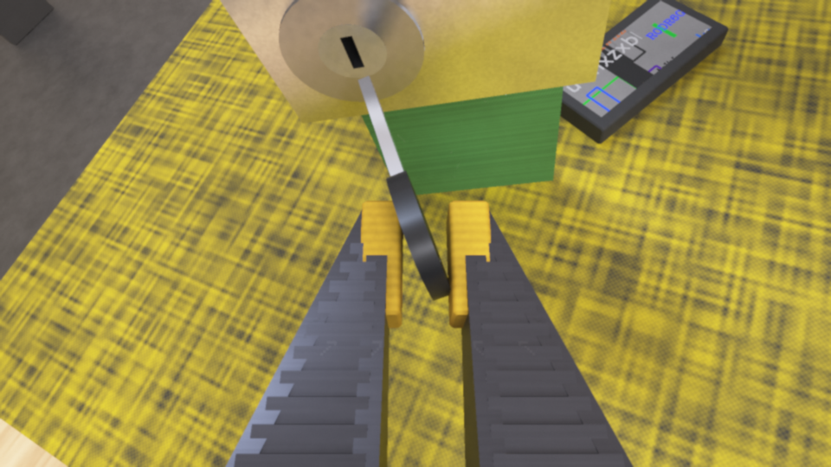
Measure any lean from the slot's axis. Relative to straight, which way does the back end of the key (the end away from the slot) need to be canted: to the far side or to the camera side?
Far side
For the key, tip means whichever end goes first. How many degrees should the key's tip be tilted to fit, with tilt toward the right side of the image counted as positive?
14.7°
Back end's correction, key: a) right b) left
b
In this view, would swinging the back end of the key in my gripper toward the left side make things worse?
No
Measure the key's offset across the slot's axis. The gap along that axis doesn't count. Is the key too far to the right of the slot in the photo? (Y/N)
Y
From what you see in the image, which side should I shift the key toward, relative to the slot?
The left
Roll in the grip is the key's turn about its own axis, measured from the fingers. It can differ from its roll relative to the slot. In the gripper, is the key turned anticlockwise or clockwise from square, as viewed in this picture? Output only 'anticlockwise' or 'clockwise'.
anticlockwise
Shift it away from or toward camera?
Toward
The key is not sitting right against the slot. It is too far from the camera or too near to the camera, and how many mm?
Too far from the camera, by 1.8 mm.
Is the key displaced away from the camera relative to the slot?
Yes
